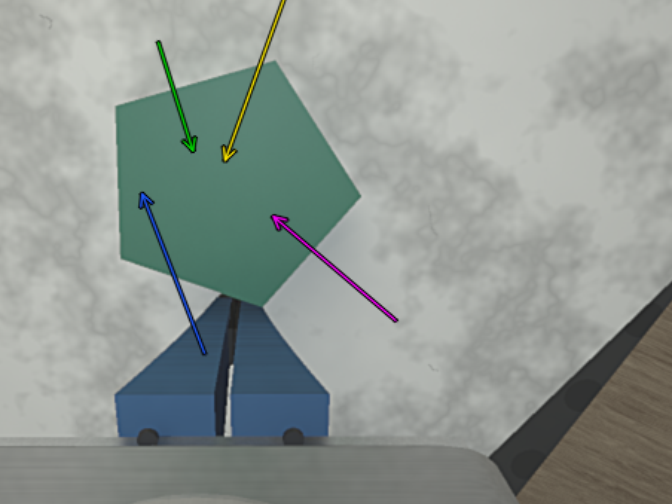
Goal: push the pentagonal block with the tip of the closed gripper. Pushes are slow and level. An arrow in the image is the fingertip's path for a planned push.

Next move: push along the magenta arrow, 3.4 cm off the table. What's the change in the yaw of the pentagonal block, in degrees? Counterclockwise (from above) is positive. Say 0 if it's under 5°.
0
